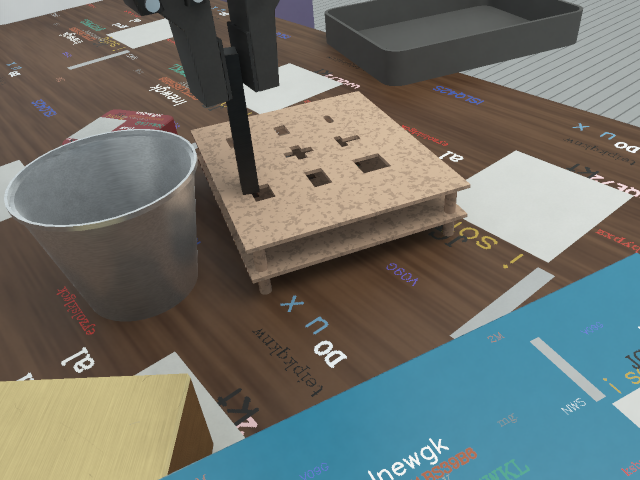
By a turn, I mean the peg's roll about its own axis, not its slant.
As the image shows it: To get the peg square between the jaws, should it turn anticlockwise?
Yes
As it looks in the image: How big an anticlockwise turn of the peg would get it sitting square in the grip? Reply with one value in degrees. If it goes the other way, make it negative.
+17
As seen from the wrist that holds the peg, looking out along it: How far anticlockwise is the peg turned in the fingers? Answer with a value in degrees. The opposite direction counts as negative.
-17
